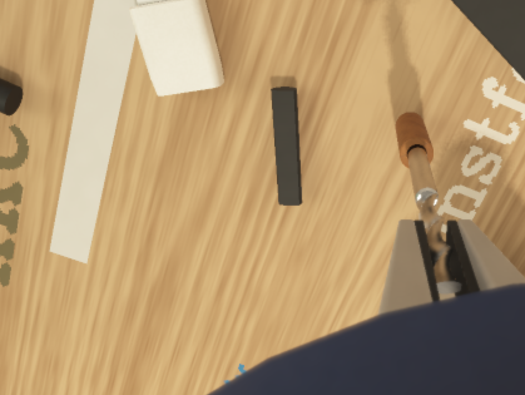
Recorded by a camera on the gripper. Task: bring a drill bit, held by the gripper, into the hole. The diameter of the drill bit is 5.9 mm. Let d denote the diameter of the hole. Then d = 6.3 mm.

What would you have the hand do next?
It's lined up and straight, so slide it straight in.

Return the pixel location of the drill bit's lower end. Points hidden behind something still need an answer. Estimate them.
(417, 156)

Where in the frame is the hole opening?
(416, 154)

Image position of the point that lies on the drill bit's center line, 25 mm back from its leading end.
(423, 185)

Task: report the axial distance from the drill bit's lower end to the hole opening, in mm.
1.9

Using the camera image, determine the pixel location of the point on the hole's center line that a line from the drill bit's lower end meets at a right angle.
(417, 156)

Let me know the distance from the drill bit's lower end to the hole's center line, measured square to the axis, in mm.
0.1
